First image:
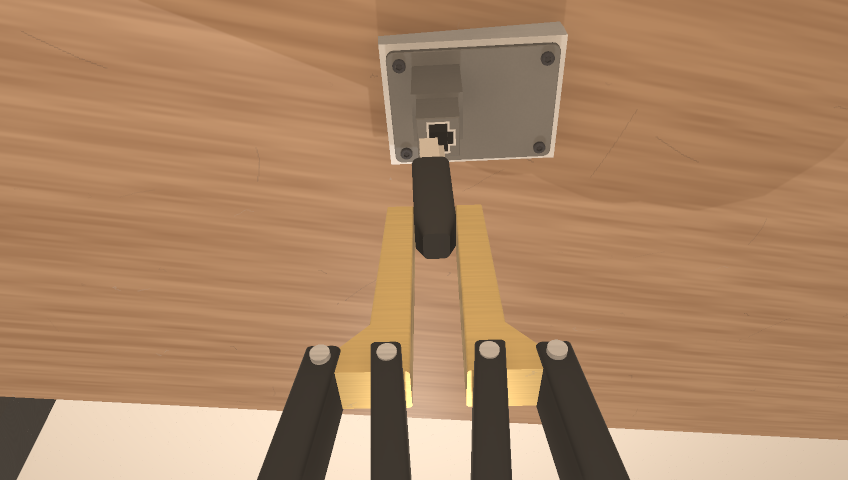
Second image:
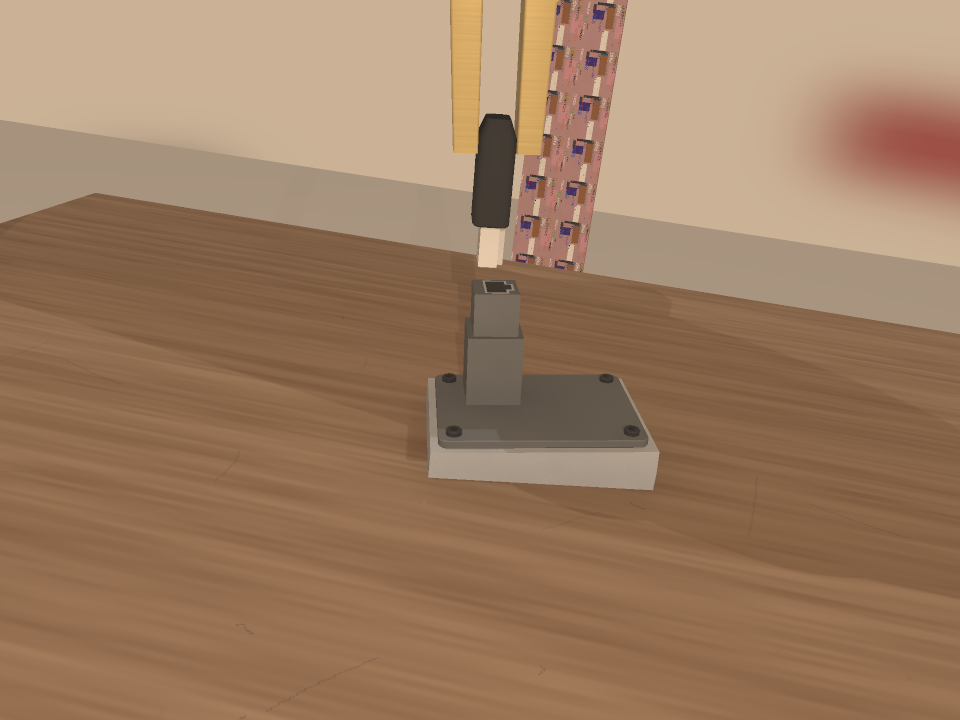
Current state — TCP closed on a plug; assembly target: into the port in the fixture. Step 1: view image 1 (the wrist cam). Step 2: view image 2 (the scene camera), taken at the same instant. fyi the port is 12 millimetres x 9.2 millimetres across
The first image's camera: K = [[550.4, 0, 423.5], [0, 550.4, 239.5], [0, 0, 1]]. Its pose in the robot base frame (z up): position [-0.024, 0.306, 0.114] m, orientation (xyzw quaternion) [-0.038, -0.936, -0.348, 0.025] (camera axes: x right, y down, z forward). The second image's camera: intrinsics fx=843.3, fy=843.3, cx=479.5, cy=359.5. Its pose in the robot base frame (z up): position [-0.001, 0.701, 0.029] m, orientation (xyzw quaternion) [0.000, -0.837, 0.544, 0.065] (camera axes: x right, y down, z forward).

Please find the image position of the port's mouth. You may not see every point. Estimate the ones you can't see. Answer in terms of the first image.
(438, 138)
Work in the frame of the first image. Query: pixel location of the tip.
(428, 151)
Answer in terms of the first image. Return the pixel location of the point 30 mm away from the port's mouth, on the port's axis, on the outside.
(440, 183)
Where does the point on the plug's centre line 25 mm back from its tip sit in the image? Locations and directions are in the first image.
(432, 193)
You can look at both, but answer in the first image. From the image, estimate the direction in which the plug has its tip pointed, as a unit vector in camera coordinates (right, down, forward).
[-0.04, -0.68, 0.74]
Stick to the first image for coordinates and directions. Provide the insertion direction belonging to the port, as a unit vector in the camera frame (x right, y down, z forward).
[0.00, -0.65, 0.76]
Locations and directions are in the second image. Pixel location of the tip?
(486, 262)
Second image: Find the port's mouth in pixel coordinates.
(495, 286)
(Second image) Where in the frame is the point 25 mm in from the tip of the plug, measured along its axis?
(492, 193)
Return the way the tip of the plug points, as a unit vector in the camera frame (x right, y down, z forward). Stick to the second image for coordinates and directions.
[-0.08, 0.90, 0.43]
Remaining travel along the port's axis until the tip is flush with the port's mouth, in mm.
9 mm
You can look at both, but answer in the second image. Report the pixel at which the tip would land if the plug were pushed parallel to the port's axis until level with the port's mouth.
(485, 286)
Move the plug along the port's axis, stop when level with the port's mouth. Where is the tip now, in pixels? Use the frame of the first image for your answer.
(428, 138)
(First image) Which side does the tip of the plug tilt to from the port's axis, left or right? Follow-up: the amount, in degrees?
2° left
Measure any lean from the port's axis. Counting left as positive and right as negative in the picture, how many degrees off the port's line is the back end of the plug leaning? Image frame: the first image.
-2°
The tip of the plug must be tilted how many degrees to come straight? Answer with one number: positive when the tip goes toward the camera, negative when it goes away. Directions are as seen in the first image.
-2°
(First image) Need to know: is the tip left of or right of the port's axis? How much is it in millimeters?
4 mm left
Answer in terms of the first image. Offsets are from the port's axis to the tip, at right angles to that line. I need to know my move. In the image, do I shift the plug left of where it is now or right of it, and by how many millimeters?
Right of it, 4 mm
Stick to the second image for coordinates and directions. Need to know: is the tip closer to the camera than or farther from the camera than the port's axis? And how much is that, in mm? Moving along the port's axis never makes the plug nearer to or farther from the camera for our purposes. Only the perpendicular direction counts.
0 mm
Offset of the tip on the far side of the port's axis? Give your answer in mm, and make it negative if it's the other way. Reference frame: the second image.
0
